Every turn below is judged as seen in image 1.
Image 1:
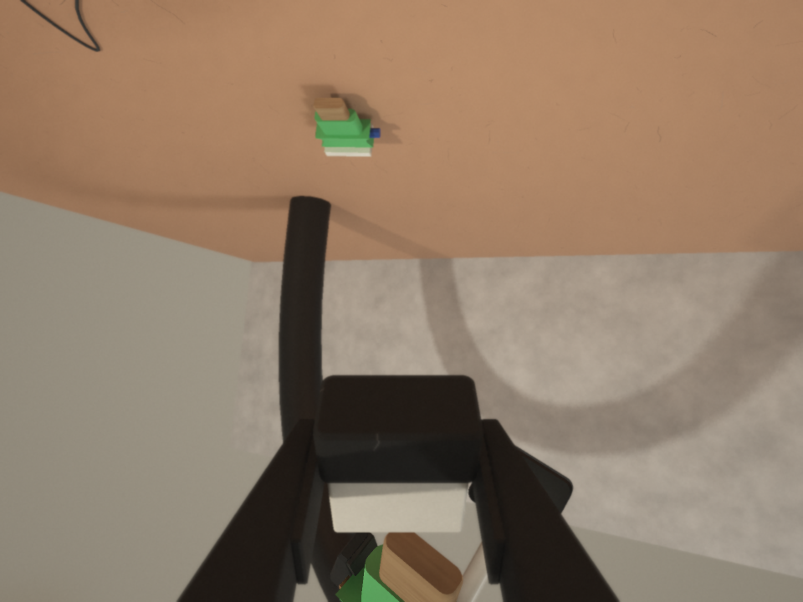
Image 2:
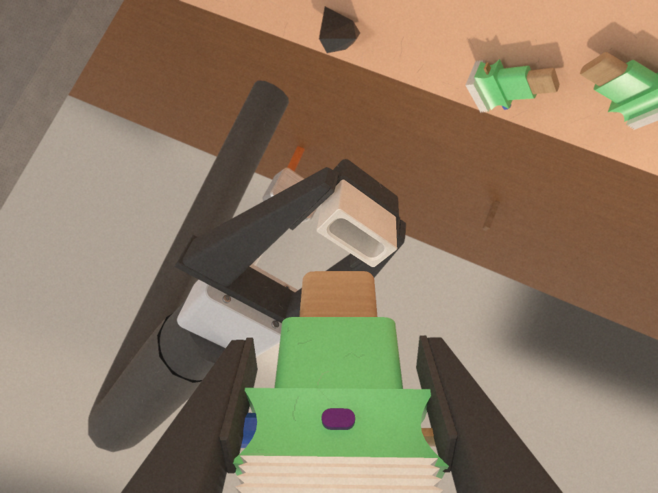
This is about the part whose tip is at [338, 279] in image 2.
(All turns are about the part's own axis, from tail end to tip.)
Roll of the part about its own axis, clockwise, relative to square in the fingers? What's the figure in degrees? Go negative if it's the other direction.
0
